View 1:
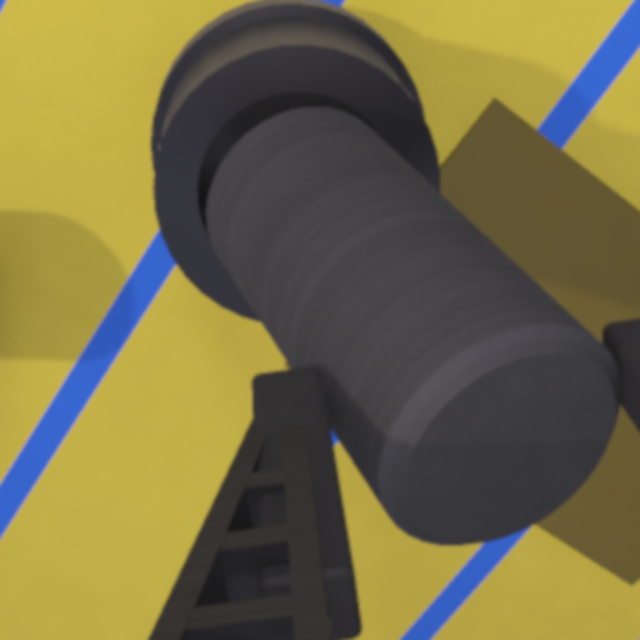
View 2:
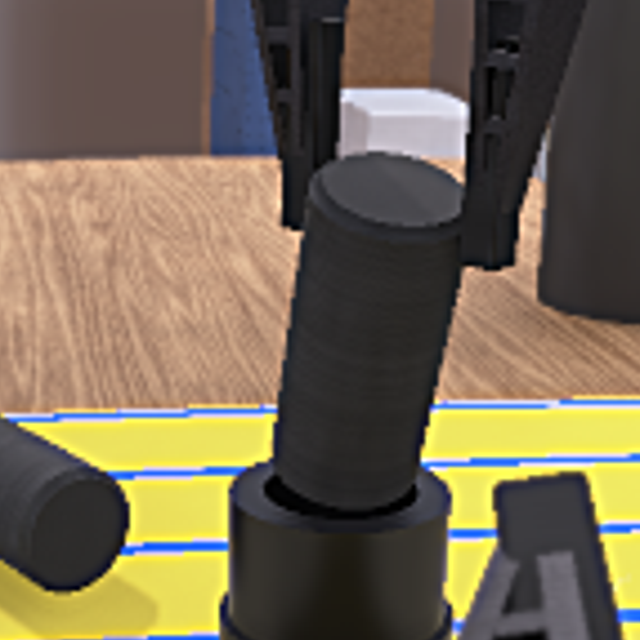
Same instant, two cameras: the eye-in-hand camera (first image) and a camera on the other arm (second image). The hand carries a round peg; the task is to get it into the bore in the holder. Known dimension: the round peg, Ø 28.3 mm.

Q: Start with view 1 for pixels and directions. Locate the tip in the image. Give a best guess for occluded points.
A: (296, 197)

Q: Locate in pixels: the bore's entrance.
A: (297, 194)

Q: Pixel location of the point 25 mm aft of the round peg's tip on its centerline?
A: (366, 280)

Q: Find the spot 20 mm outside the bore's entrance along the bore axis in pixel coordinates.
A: (305, 238)

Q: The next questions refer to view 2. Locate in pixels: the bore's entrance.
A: (340, 489)

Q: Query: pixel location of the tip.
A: (343, 466)

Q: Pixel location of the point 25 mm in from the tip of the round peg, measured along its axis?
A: (362, 362)

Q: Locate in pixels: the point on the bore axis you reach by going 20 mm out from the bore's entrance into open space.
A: (344, 390)

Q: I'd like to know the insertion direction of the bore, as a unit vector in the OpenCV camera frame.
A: [-0.07, 0.91, 0.40]

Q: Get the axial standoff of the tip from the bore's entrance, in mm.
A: 4.4

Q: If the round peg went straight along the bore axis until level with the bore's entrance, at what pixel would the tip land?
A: (342, 488)

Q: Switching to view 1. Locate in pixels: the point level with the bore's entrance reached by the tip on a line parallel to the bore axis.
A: (294, 188)

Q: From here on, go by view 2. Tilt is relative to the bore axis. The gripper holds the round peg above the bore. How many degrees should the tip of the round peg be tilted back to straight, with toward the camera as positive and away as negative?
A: +19°

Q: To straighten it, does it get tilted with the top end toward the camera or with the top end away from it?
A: Top away

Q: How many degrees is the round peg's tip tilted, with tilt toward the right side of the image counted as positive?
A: -6°

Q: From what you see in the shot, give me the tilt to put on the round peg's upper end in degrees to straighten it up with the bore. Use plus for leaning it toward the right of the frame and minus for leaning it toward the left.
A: -6°

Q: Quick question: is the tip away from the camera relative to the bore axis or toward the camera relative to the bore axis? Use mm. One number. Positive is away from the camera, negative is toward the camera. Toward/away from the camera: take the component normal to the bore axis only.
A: 0.9

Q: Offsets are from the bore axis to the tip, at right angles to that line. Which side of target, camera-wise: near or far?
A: Far.
